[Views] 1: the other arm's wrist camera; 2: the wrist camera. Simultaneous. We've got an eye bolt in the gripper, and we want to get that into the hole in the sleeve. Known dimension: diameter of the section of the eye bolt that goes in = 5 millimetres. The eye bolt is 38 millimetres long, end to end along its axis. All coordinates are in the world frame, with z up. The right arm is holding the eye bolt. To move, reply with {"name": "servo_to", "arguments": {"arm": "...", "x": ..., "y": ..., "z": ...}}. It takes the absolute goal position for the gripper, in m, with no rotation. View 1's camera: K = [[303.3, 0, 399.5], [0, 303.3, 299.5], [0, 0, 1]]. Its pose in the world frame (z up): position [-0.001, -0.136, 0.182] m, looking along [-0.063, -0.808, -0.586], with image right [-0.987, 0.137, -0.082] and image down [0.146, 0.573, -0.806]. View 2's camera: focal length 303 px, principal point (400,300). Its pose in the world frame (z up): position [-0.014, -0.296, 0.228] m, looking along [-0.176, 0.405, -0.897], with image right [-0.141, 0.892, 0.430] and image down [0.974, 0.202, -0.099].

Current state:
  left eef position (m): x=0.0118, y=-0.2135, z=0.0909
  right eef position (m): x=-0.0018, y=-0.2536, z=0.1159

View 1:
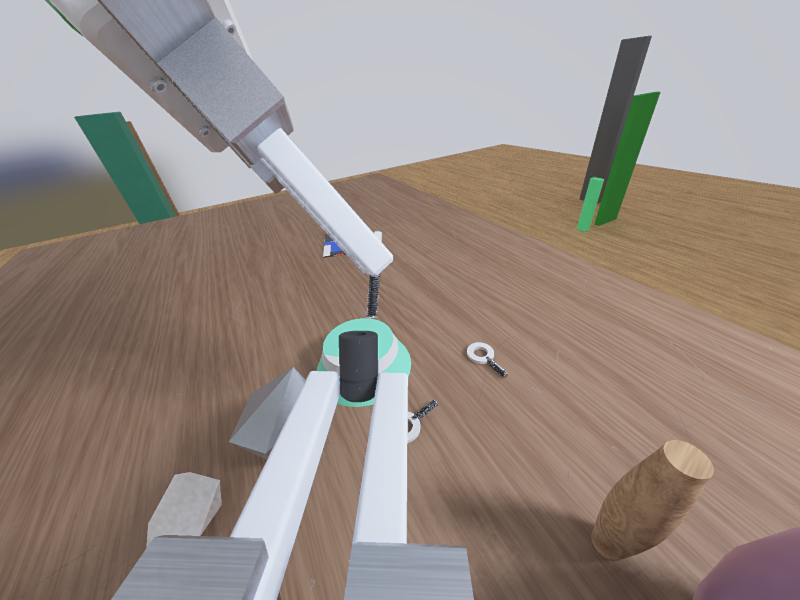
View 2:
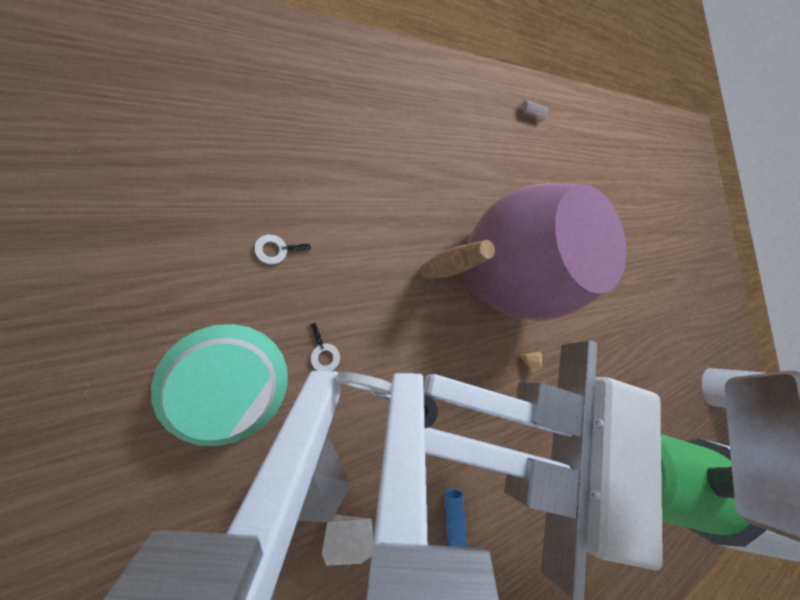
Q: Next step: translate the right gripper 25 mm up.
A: {"name": "servo_to", "arguments": {"arm": "right", "x": -0.0018, "y": -0.2536, "z": 0.1409}}
